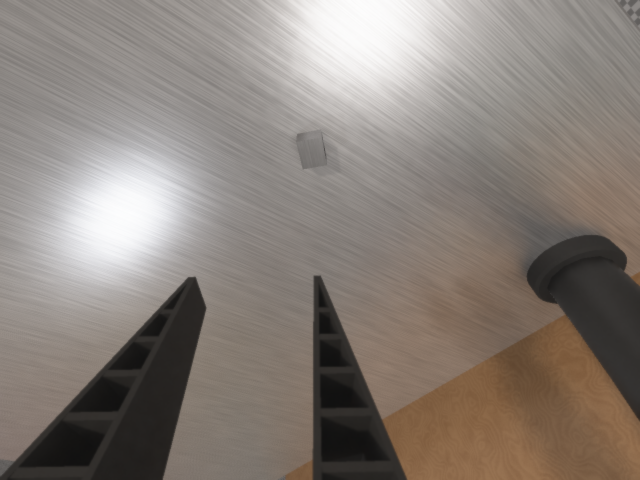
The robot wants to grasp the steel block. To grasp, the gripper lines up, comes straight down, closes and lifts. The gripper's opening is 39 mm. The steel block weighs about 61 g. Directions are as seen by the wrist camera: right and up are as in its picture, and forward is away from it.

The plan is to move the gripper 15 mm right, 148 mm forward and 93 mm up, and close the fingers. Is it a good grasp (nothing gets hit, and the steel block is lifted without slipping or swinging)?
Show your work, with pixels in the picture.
Open fingertips: [287, 147] and [335, 147]
Their height above the table: 7 mm
Way in: clear.
The fingers overlap it by 9 mm from their tips.
Width at the pads: 23 mm
Once gripped, the pads press on it head-on.
Weight: about 61 g
Center of mass: [311, 149], 2 mm horizontally from the middle of where it's gripped
The pads can hold that.
Answer: Yes

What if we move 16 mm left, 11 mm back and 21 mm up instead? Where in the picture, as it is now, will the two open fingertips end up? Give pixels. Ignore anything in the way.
[139, 231] and [263, 230]

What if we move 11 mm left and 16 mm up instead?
[168, 247] and [280, 246]

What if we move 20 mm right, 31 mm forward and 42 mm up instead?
[272, 187] and [360, 186]

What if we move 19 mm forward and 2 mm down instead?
[218, 290] and [314, 289]

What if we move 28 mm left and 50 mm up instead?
[121, 150] and [234, 149]

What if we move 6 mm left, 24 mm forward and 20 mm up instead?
[208, 236] and [300, 235]

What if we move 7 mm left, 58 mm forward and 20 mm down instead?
[228, 313] and [302, 312]

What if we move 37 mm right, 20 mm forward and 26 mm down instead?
[311, 349] and [405, 347]
